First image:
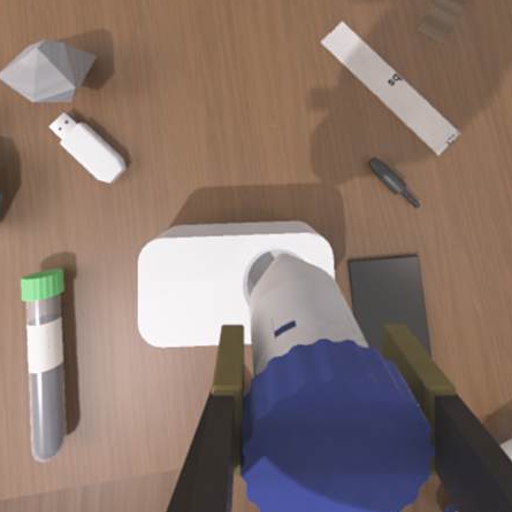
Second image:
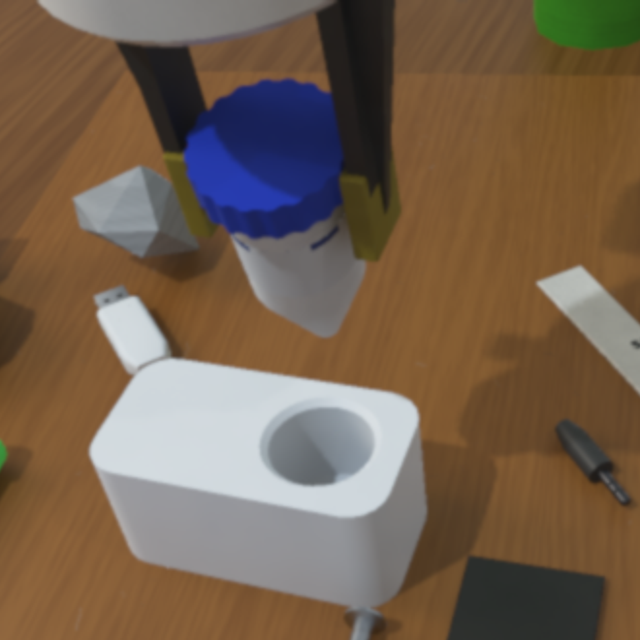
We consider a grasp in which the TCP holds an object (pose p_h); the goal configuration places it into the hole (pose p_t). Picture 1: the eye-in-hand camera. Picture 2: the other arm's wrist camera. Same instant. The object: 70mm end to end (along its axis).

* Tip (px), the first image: (283, 261)
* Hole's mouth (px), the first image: (280, 284)
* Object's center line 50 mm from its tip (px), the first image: (313, 370)
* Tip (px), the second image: (326, 325)
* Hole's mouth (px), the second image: (320, 440)
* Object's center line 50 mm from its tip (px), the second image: (287, 205)
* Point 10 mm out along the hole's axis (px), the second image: (315, 415)
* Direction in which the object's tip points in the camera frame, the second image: [0.14, 0.42, 0.90]
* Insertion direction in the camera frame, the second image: [0.09, 0.66, 0.75]
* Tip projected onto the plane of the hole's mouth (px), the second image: (338, 398)
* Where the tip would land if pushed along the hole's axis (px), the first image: (277, 246)
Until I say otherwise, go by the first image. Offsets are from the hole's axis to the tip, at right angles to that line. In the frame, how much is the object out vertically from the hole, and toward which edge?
16.6 mm, toward the top edge
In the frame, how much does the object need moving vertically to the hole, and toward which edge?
16.6 mm, toward the bottom edge
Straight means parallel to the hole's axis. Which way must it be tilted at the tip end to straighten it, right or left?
right
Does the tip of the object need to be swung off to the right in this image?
Yes.
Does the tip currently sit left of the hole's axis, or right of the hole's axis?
Left
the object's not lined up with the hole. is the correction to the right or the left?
to the right
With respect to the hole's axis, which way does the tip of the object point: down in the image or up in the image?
Up
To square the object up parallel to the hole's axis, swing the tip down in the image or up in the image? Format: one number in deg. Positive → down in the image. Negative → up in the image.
16.1
